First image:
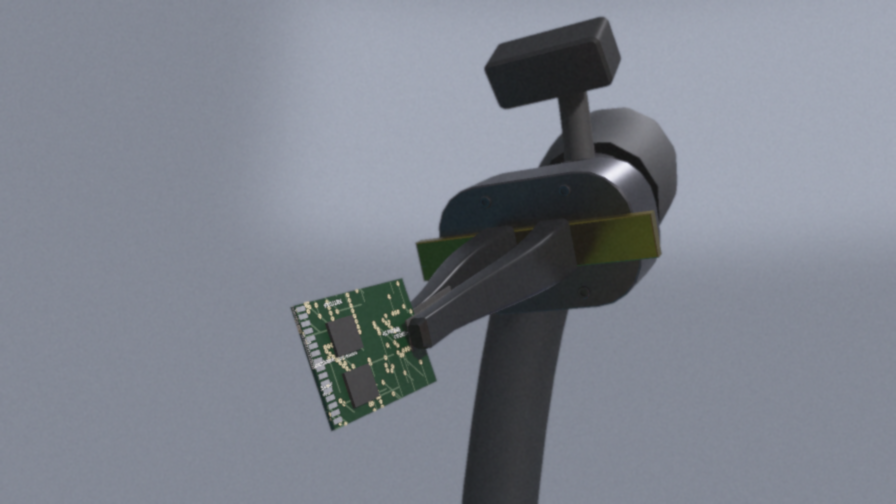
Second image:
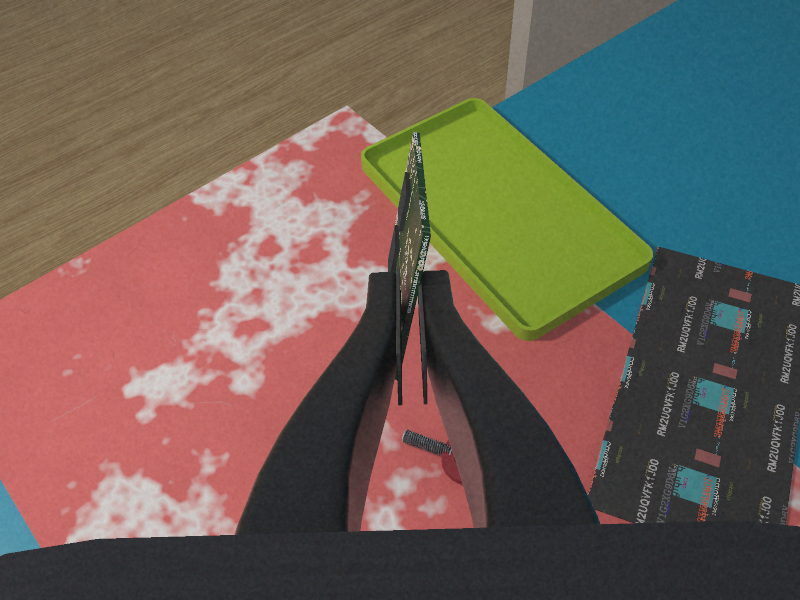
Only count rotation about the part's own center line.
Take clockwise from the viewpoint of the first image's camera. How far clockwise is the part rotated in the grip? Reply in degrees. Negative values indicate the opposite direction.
-12
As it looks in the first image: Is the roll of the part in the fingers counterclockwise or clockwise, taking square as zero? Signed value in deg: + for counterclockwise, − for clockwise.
12
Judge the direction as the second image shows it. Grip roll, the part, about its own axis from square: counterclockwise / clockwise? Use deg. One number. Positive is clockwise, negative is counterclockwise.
12
